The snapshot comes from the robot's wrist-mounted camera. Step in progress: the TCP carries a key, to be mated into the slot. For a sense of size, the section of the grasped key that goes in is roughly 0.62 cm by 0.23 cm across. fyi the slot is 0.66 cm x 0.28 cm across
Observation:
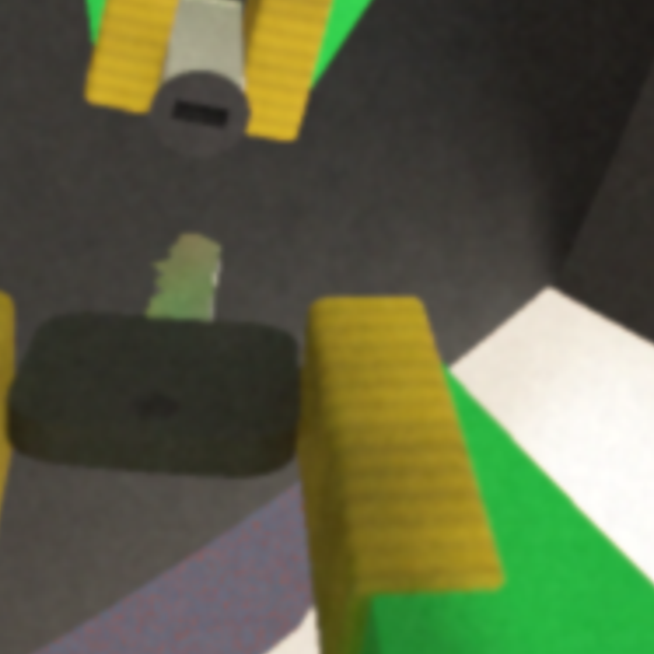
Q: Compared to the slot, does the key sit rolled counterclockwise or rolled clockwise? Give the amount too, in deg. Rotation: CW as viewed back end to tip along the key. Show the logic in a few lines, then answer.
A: Across its tip, its midline runs from (181, 244) to (199, 245)
Matched to the slot, that would run from (181, 243) to (199, 247)
So it's rolled about 11° counterclockwise
Final answer: Counterclockwise, 11°
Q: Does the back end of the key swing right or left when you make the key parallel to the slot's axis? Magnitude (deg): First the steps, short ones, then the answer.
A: Tip at (190, 245)
30 mm back along its center line: (164, 365)
If it were straight, that would be at (180, 452)
The difference has a component of 19.8 px left
At about 12.15 px/mm, that's 19.8 / 12.15 = 1.6 mm
Its back end leans asin(1.6 / 30) = 3° that way, so its tip points right
Final answer: Right, 3°
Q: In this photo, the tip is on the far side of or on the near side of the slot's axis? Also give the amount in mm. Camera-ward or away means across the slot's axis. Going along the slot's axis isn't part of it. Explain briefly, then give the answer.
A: Tip at (190, 245), slot at (199, 114)
Gap along the axis ≈ 24.2 mm
Pushed straight in, it lands at (195, 123)
Its miss has a component of 10.0 px to the far side
Scale that way ≈ 7.09 px/mm
Offset = 10.0 / 7.09 = 1.4 mm
Final answer: Far side, 1.4 mm
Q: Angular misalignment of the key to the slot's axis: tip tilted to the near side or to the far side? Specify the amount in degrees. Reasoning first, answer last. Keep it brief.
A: Tip at (190, 245)
30 mm back along its center line: (164, 365)
If it were straight, that would be at (180, 452)
The difference has a component of 75.4 px to the near side
At about 8.35 px/mm, that's 75.4 / 8.35 = 9.0 mm
Its back end leans asin(9.0 / 30) = 17° that way, so its tip points to the far side
Final answer: Far side, 17°
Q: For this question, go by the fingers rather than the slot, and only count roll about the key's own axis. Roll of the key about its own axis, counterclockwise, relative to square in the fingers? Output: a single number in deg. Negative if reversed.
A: -1
